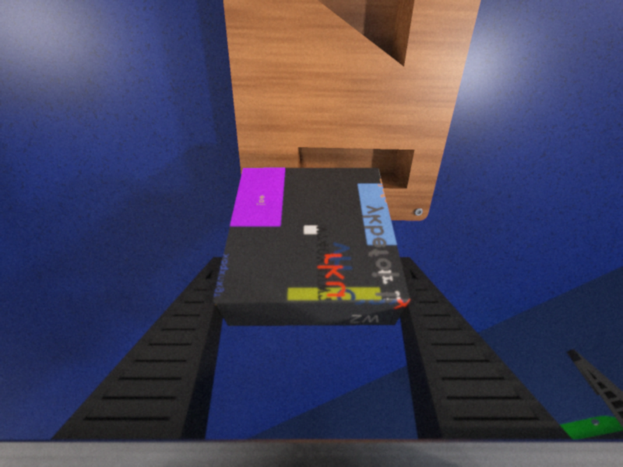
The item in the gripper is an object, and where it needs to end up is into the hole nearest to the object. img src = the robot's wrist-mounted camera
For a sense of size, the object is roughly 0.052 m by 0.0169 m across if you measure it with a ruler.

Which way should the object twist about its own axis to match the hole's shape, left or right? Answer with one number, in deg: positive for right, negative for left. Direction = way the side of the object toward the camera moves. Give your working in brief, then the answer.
Across its leading end, its midline runs from (248, 183) to (373, 183)
Matched to the hole, that would run from (248, 182) to (372, 184)
So it's rolled about 1° left
=> 1
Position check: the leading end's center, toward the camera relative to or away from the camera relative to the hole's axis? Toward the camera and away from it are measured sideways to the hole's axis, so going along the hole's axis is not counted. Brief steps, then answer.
Leading end at (310, 183), hole at (354, 168)
Gap along the axis ≈ 24.3 mm
Pushed straight in, it lands at (310, 166)
Its miss has a component of 12.7 px toward the camera
Scale that way ≈ 2.02 px/mm
Offset = 12.7 / 2.02 = 6.3 mm
=> toward
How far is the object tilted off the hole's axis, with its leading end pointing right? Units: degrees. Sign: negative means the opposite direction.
4
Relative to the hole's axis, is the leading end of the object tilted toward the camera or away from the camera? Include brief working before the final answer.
If it were straight, the object would be seen about 20° from end-on
It's seen about 41° from end-on
Its rear end leans 41 - 20 = 21° away from the camera, so its leading end points toward the camera
=> toward
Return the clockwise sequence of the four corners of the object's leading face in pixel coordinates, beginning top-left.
(244, 168), (376, 167), (370, 197), (251, 198)
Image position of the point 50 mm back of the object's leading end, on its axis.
(311, 294)
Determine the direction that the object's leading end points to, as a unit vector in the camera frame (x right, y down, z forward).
[-0.01, -0.77, 0.63]
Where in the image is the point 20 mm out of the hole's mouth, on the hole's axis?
(360, 183)
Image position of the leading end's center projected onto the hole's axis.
(362, 186)
